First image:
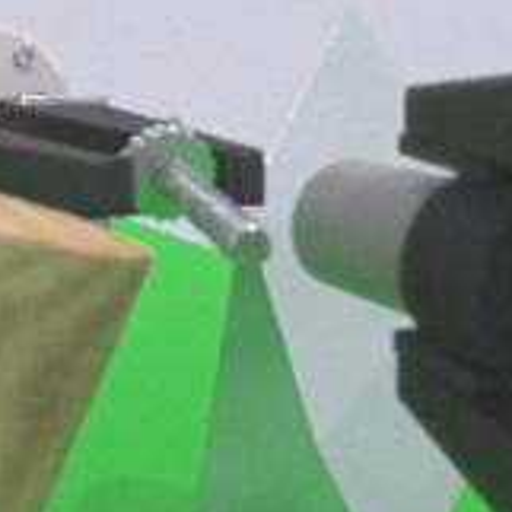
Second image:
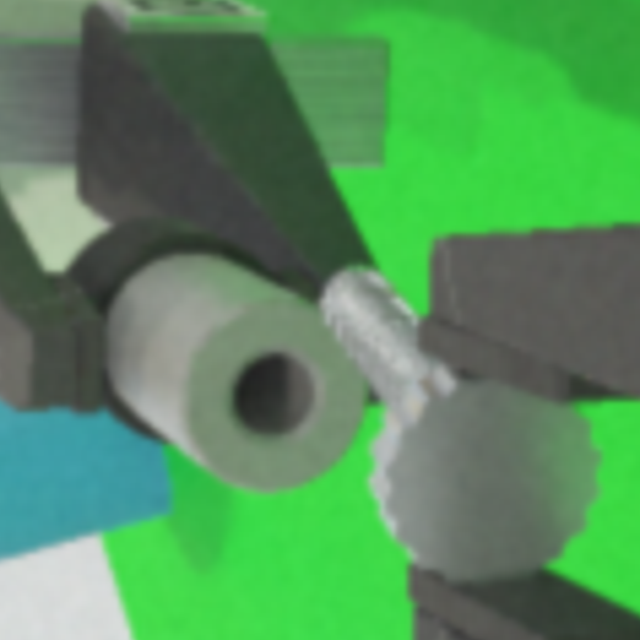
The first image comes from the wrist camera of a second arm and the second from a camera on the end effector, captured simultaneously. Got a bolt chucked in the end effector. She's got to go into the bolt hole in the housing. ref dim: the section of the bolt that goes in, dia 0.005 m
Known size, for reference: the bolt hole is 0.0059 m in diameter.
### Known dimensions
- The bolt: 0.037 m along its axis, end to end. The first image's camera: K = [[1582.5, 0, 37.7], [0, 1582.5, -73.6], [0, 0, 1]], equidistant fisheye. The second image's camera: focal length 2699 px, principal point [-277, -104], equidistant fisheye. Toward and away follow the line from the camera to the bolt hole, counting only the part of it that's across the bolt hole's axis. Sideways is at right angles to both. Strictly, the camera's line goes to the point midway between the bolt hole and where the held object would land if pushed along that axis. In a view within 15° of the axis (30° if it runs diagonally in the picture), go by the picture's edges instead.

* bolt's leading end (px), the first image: [251, 248]
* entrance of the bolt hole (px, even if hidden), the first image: [349, 222]
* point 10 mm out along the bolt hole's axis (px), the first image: [305, 210]
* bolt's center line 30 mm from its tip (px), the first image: [177, 183]
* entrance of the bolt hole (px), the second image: [276, 396]
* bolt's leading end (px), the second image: [358, 301]
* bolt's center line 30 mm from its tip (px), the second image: [462, 439]
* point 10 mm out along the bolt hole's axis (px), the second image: [318, 423]
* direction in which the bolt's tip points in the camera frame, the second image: [0.03, -0.11, 0.99]
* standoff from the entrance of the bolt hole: 7 mm
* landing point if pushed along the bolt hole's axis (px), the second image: [325, 286]
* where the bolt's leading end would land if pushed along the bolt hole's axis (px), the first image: [281, 259]

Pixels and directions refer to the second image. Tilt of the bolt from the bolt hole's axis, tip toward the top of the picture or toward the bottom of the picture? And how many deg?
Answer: up, 8.8°

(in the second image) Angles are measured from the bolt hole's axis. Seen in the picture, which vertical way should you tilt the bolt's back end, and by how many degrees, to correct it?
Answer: Up, 8.8°

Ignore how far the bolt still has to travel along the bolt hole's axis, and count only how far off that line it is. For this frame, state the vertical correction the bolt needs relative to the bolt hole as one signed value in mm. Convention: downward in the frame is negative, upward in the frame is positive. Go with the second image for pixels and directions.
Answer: -8 mm

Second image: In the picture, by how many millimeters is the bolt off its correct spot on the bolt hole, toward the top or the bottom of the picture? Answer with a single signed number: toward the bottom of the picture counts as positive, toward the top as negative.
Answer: -8 mm

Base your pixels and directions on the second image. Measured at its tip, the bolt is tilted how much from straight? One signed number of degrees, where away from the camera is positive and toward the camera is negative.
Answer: +2.2°

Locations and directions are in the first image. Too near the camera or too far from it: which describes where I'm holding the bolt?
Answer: Too near the camera.
